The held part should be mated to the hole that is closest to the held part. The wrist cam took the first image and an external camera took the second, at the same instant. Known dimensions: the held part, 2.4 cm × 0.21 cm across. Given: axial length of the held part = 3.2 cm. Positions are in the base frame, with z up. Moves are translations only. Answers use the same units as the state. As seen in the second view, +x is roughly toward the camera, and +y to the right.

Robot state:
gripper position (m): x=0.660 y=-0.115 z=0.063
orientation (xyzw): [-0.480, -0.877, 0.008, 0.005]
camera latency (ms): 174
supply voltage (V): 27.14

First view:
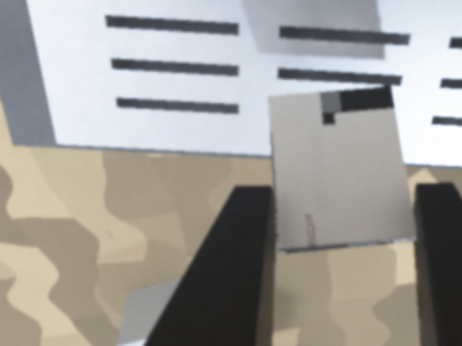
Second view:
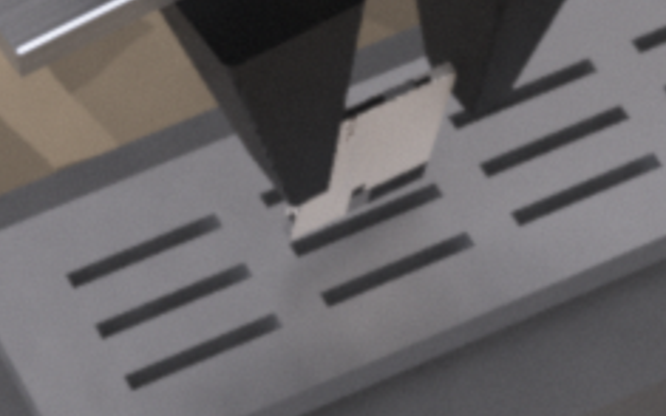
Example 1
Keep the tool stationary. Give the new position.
x=0.660 y=-0.115 z=0.063

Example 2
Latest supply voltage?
27.14 V

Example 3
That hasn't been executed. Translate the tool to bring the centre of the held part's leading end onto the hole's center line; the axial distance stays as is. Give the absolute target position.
x=0.659 y=-0.113 z=0.063
